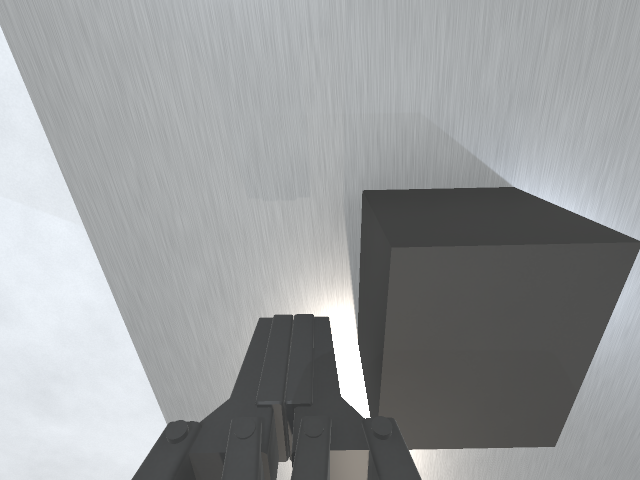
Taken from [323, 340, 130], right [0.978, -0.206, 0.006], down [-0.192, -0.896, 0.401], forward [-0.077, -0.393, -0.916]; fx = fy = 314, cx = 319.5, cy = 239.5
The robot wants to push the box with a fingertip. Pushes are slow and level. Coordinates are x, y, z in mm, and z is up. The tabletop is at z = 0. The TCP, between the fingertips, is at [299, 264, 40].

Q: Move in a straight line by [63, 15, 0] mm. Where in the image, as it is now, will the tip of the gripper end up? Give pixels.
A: [469, 273]

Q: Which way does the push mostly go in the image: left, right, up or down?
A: right

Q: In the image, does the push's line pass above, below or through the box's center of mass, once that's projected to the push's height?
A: Above it

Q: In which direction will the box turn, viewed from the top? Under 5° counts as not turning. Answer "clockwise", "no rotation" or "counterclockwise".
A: clockwise

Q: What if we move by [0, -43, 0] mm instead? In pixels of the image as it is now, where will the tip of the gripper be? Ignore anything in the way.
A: [319, 419]

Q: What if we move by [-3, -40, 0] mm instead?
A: [310, 414]
